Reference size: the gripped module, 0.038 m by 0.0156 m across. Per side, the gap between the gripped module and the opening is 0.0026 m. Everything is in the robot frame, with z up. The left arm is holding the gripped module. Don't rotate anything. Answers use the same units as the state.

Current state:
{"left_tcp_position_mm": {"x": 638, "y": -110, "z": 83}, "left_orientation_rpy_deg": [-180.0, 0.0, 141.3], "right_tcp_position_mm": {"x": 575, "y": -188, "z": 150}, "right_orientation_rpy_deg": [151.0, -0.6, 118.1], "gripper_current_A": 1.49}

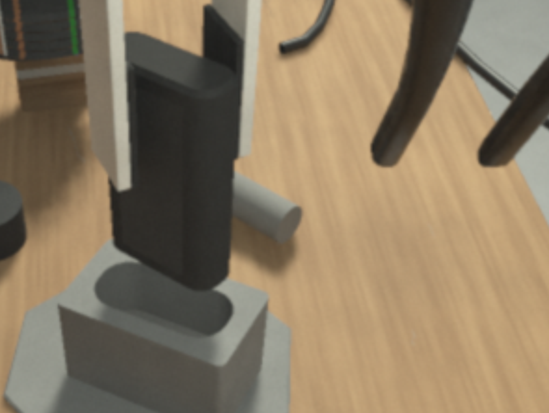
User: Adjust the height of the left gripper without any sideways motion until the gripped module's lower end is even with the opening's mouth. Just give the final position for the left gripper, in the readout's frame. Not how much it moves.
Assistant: {"x": 638, "y": -110, "z": 71}
